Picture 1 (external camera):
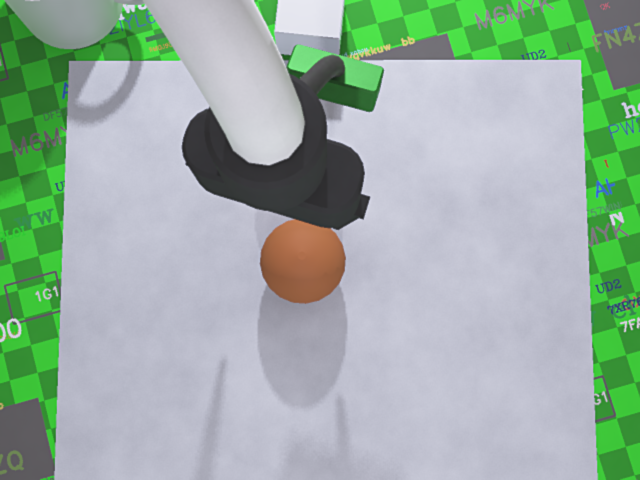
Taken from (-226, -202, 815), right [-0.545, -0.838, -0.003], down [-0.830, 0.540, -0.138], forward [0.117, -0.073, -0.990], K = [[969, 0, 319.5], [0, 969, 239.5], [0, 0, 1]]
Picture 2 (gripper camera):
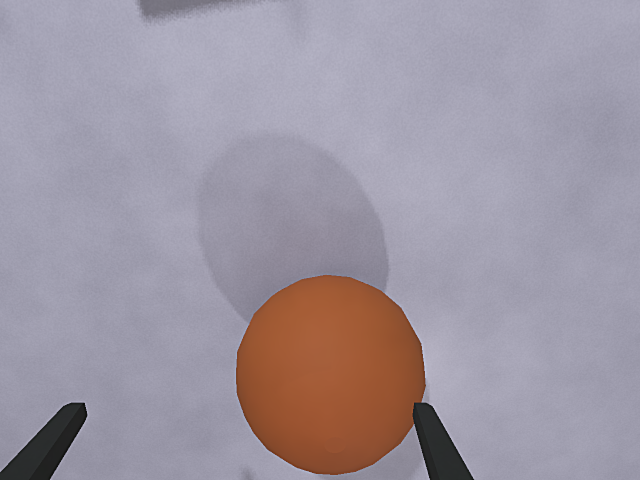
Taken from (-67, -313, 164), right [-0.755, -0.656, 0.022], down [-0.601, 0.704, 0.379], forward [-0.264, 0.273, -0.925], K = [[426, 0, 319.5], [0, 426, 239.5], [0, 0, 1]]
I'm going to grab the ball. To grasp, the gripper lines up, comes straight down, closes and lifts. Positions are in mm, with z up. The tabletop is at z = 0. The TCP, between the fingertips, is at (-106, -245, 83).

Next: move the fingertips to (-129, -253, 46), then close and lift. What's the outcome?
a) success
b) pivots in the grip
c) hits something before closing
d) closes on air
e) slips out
e

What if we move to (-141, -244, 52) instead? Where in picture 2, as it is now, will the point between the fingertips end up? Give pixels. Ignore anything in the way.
(346, 392)

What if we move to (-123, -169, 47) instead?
(176, 478)

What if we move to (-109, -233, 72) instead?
(238, 411)

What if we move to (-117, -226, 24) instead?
(264, 338)

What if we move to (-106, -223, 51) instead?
(223, 373)

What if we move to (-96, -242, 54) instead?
(231, 327)
